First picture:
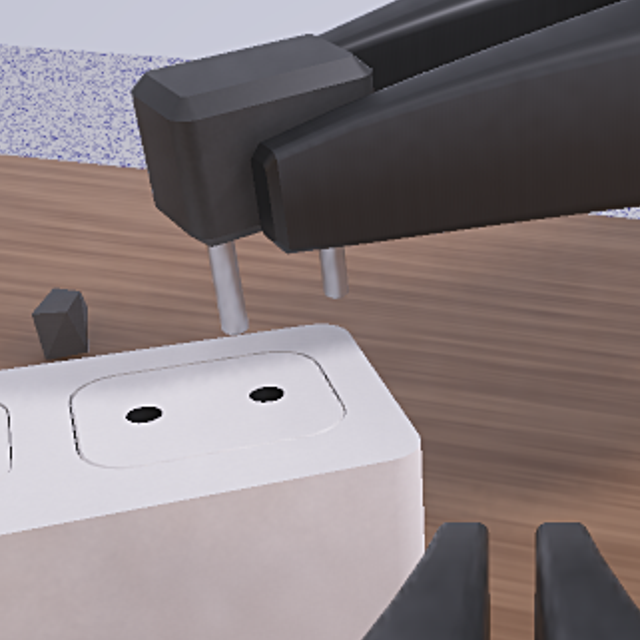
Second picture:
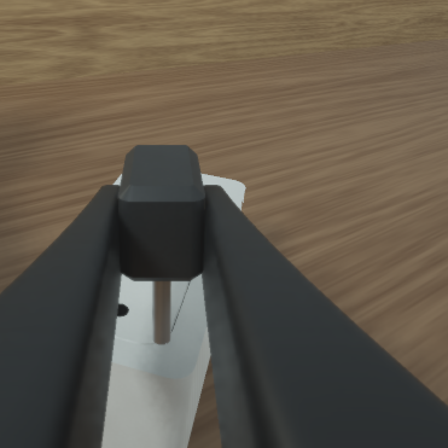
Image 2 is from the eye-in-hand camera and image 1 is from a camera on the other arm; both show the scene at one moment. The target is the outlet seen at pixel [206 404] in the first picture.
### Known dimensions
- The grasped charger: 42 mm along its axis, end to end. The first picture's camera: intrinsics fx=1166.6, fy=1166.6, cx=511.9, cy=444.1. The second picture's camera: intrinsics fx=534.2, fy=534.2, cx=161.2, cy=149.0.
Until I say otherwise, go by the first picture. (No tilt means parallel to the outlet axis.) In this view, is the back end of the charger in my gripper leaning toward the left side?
Yes
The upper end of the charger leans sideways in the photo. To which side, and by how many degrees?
Left, 3°
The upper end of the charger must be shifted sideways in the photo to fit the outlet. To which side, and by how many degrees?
Right, 3°
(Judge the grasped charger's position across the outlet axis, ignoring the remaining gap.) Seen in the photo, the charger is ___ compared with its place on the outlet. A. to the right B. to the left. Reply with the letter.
A
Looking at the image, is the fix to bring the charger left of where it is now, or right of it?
The fix is to bring it left.
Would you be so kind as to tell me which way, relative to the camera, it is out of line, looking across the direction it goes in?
Away from the camera
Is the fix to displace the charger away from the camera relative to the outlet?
No
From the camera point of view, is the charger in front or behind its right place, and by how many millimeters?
Behind, 15.8 mm
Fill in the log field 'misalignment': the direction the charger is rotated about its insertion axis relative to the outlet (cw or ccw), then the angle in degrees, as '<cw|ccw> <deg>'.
ccw 15
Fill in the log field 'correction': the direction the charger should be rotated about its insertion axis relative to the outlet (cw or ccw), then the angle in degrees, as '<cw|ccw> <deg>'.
cw 15
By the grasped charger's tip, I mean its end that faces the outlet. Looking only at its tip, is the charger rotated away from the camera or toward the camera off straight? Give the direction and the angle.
Away from the camera, 7°
